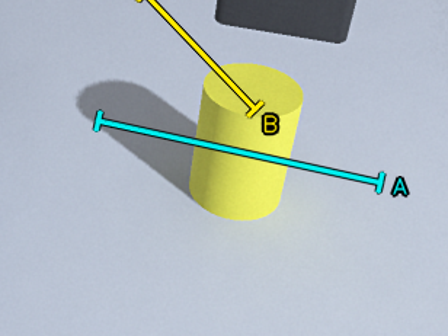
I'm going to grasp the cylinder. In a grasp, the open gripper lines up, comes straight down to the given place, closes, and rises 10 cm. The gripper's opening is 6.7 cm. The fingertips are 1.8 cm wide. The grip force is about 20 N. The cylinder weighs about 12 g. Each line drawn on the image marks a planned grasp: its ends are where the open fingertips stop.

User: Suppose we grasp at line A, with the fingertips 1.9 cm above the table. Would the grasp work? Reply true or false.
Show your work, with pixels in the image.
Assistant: Open fingertips: (98, 120) and (380, 182)
Way in: clear.
The fingers overlap it by 1.2 cm from their tips.
Width at the pads: 2.2 cm
Once gripped, the pads press on it about 5° from head-on.
Weight: about 12 g
Center of mass: (243, 141), 0.7 cm horizontally from the middle of where it's gripped
The pads can hold that.
Answer: true
